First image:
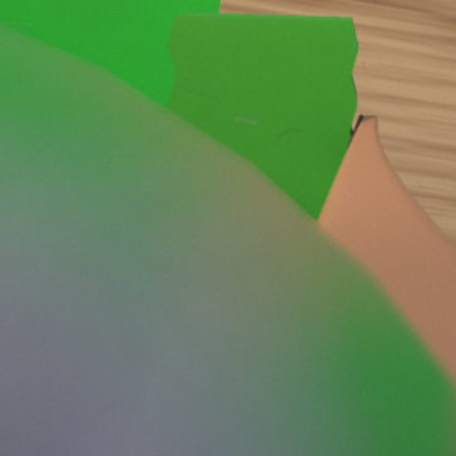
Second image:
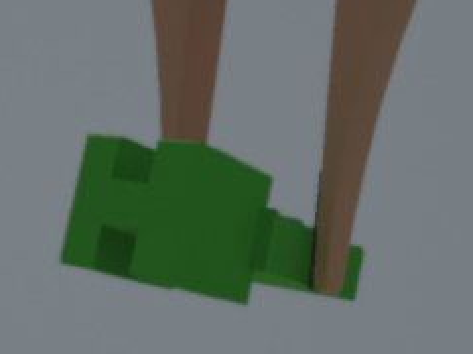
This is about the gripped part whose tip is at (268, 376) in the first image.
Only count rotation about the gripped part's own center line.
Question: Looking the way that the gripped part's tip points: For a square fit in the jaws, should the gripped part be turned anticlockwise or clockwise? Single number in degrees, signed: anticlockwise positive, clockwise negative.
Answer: -6
